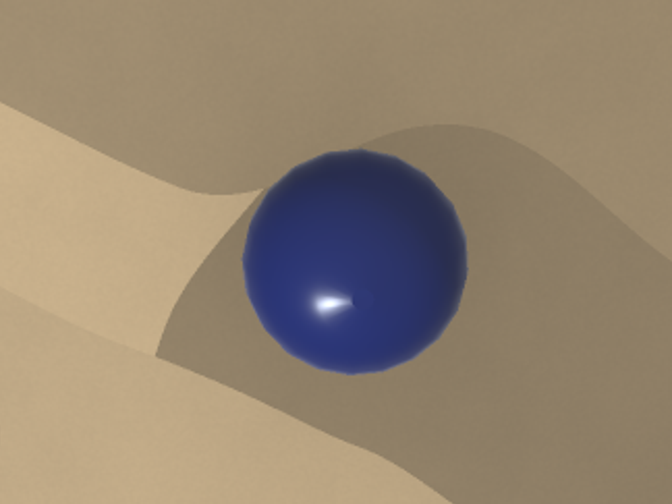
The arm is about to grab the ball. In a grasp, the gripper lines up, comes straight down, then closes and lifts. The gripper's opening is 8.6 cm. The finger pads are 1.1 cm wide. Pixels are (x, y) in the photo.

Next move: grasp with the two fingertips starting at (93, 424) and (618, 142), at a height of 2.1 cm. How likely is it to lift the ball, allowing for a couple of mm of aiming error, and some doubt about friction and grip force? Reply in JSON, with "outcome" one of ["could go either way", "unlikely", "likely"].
{"outcome": "could go either way"}
